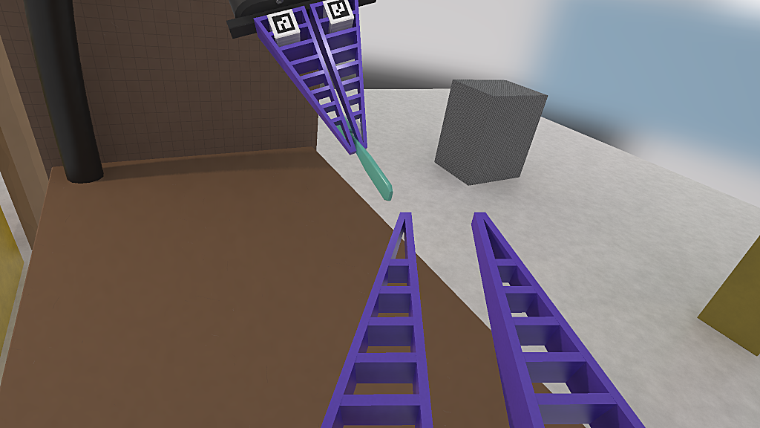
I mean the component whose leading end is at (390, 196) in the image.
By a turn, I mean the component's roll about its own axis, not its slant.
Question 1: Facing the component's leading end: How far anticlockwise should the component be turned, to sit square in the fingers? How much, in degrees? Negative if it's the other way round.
18.3

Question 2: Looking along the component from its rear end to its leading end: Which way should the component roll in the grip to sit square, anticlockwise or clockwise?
clockwise

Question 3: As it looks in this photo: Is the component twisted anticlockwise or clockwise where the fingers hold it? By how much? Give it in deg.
clockwise, 18.3°
